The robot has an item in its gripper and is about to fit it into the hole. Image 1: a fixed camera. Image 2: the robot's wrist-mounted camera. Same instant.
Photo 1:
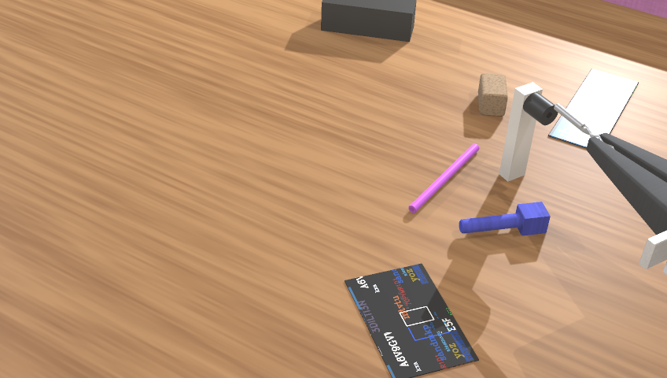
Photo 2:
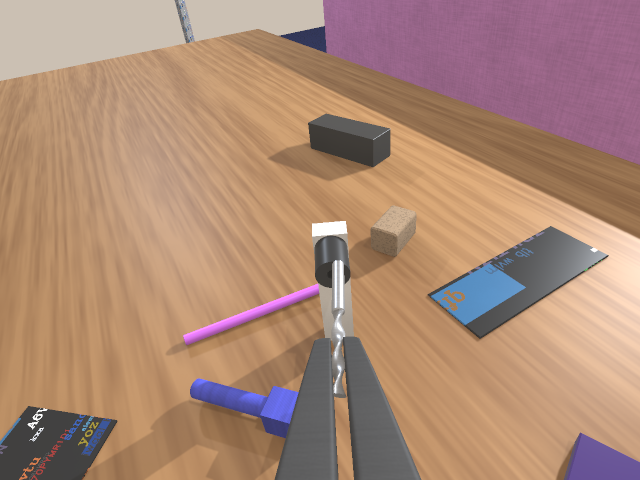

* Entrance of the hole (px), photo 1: [549, 115]
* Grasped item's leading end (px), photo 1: [556, 106]
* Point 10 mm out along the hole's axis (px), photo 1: [559, 122]
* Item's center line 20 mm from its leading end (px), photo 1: [575, 121]
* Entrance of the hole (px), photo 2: [332, 275]
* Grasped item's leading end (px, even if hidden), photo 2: [338, 263]
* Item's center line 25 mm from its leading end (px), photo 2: [338, 307]
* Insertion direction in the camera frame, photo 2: [-0.02, -0.60, 0.80]
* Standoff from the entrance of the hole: 2 mm
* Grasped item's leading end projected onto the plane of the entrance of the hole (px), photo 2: [337, 261]
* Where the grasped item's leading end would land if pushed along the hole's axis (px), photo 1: [554, 105]

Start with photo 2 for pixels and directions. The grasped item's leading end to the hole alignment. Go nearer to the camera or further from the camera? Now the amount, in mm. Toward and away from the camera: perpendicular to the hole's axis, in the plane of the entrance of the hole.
8 mm further

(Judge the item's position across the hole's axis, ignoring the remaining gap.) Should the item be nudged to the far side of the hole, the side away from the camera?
Yes

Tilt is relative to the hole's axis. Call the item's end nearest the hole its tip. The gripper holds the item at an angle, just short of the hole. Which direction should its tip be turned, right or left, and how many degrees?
Left, 3 degrees
